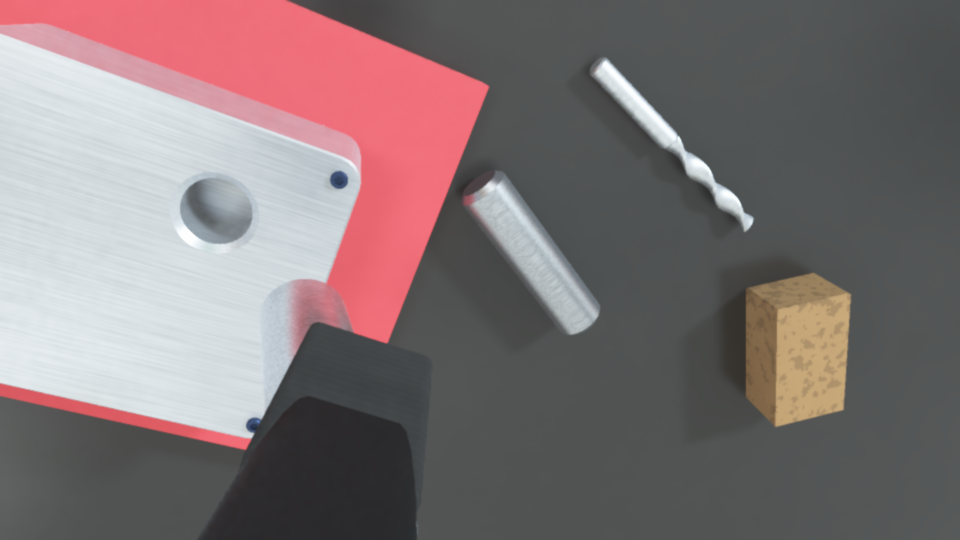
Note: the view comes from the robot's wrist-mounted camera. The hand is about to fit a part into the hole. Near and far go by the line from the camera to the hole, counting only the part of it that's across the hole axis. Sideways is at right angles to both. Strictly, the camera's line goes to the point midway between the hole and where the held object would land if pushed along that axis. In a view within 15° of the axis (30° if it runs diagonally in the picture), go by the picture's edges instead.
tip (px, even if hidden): [302, 313]
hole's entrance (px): [215, 213]
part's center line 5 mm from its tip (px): [305, 325]
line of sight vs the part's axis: 27 degrees
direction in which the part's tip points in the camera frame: [-0.32, -0.38, 0.87]
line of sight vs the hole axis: 20 degrees
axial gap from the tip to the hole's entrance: 40.7 mm
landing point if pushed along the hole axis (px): [315, 245]
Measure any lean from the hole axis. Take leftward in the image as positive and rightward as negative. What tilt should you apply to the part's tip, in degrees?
-9°
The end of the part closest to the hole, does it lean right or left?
It leans left.
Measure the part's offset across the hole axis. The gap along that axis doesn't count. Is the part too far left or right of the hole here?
right
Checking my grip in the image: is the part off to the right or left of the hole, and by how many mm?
Right, 24.6 mm
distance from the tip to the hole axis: 24.7 mm
